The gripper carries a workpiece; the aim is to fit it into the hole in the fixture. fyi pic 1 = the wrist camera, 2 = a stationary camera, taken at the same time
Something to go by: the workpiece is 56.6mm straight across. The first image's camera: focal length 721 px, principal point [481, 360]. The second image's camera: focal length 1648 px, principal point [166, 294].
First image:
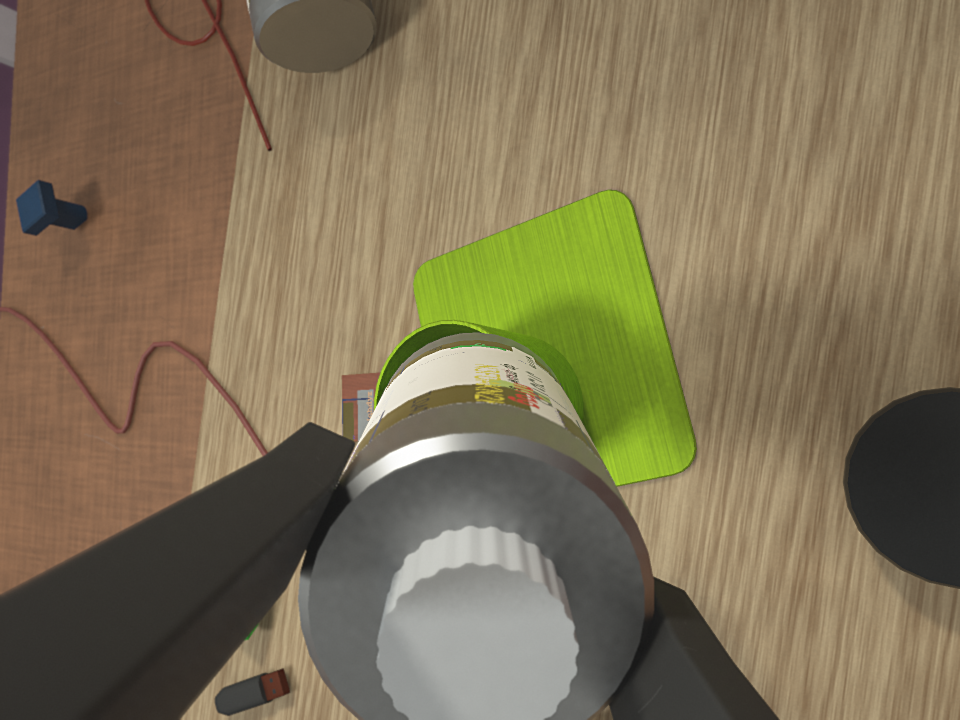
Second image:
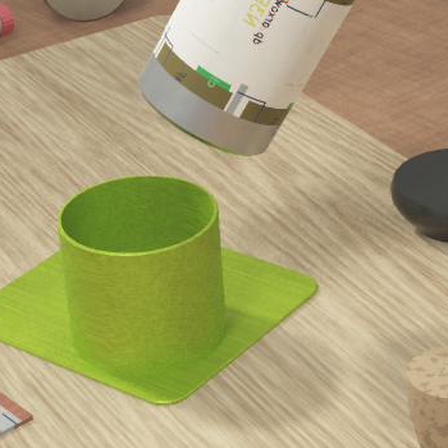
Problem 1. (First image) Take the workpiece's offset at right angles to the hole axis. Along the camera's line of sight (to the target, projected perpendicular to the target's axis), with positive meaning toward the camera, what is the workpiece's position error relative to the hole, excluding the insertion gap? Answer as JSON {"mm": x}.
{"mm": 29.9}
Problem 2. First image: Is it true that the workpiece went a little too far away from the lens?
No
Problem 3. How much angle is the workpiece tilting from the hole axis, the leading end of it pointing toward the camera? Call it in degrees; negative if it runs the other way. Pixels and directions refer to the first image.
-29
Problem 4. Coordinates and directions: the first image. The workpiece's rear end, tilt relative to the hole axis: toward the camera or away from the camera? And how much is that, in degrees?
Toward, 29 deg
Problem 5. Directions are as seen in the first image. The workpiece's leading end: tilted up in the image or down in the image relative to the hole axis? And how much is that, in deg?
Up, 15 deg
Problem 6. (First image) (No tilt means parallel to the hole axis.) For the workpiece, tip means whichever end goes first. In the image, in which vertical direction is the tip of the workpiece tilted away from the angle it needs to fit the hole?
Up
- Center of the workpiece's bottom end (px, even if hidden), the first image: [474, 426]
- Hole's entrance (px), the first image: [445, 407]
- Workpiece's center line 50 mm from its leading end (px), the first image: [475, 487]
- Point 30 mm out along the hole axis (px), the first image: [396, 407]
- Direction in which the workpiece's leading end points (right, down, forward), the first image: [-0.01, -0.19, 0.98]
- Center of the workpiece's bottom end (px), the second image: [200, 117]
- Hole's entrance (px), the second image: [137, 213]
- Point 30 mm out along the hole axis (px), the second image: [130, 144]
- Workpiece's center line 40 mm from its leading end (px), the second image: [250, 28]
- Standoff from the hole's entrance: 3.27 cm
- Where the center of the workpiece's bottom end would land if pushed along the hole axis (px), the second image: [206, 191]
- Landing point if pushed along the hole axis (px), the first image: [521, 424]
